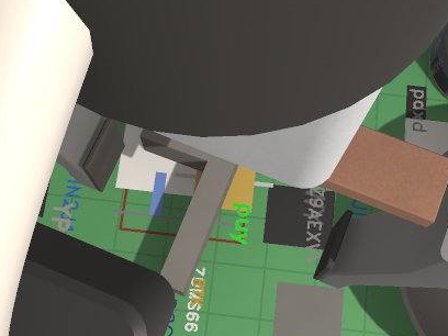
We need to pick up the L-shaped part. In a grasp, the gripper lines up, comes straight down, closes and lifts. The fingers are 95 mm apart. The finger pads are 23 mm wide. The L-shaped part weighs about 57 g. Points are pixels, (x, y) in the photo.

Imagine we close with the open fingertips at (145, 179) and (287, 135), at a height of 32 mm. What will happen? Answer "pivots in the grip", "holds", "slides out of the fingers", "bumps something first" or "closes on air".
closes on air
